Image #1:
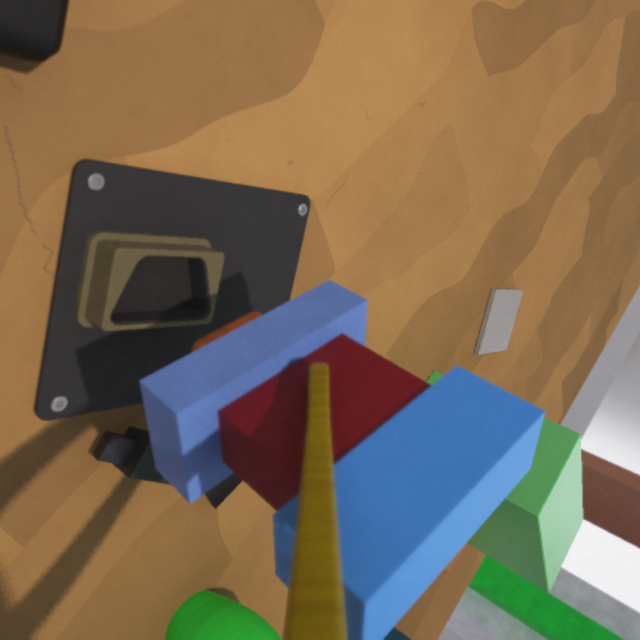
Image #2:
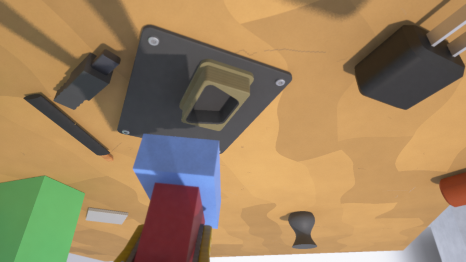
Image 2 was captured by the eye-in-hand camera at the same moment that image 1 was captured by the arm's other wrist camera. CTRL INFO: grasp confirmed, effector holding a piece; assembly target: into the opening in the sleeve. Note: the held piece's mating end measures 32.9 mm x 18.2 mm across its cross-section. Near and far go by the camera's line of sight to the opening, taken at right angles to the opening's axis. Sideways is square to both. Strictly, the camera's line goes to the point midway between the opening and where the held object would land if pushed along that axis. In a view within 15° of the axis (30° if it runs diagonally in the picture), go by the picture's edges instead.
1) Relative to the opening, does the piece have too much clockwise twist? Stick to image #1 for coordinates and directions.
No.
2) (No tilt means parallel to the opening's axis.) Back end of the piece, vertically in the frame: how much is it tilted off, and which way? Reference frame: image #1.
6°, down
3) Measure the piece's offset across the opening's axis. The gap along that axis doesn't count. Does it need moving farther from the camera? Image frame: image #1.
No.
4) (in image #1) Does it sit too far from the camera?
Yes.
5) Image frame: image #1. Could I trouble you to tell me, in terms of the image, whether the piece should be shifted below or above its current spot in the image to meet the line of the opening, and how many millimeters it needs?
Above, 8 mm
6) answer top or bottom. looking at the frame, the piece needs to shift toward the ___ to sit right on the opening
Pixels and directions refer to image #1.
top
